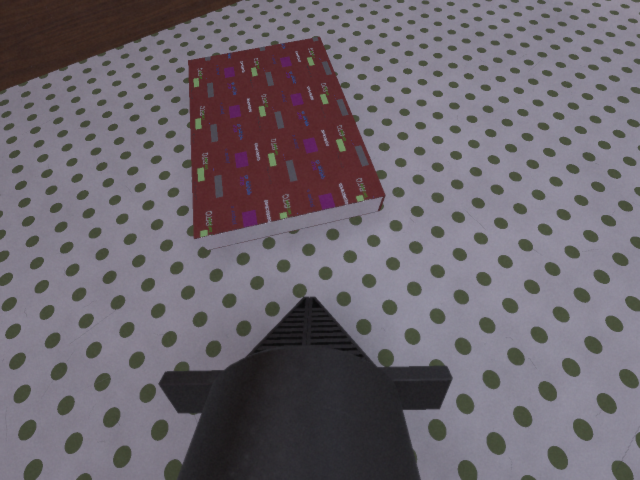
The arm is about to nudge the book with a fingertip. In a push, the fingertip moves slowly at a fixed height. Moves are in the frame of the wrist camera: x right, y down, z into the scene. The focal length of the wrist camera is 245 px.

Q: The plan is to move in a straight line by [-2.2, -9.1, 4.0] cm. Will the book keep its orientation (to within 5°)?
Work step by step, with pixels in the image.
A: The push goes from [310, 306] to [283, 173].
In the image, it goes mostly up.
The center of mass is at [272, 126].
The push's line passes through the center of mass.
Pushing up, through the center of mass, slides it with almost no turn.
Answer: Yes.
